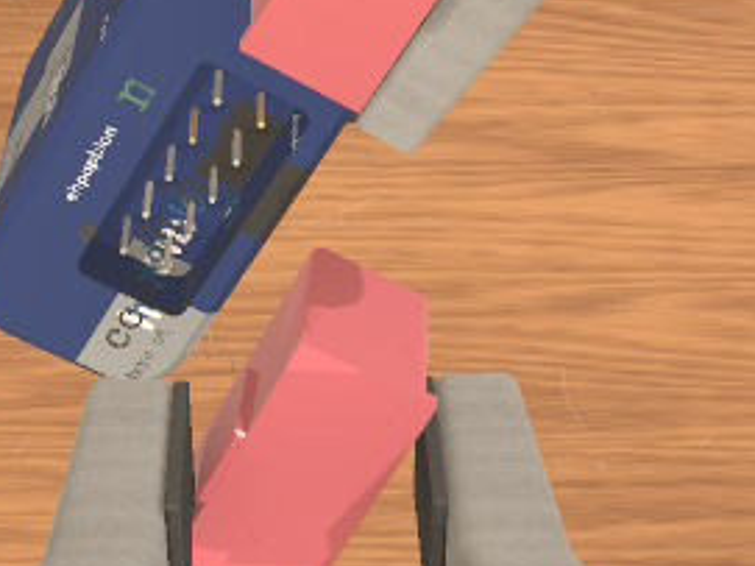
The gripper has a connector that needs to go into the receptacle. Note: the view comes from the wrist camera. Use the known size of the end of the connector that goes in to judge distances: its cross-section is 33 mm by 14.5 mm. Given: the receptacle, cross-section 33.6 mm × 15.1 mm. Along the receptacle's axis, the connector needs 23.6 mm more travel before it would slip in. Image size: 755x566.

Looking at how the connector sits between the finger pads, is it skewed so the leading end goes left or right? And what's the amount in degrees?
right, 5°
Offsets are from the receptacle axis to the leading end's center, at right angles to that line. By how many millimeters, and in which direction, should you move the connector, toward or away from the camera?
10.5 mm toward the camera
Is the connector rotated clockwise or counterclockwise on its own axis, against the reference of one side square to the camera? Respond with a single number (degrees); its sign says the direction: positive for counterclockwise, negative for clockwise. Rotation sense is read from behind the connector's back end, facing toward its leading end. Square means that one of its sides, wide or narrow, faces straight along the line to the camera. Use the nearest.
-20
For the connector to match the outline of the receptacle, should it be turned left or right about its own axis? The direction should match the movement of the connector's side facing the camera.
right
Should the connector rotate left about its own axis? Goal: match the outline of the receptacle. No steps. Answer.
no
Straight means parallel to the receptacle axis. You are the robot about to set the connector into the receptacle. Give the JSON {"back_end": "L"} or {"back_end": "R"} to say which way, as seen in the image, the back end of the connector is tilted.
{"back_end": "L"}
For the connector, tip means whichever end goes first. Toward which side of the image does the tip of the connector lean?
Right
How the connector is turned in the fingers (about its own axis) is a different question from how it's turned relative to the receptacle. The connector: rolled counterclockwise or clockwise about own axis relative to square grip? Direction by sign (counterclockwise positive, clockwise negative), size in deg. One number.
-28
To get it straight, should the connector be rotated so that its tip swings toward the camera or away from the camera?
Toward the camera
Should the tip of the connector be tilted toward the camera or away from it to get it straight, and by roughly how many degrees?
Toward the camera, 5°
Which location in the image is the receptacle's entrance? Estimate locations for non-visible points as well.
(190, 195)
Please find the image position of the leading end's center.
(306, 383)
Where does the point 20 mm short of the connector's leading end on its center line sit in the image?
(292, 483)
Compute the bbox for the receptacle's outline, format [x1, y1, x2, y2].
[72, 57, 314, 320]
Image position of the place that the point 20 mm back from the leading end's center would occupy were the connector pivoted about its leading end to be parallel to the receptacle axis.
(309, 497)
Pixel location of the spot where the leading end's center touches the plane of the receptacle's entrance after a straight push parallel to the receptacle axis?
(303, 271)
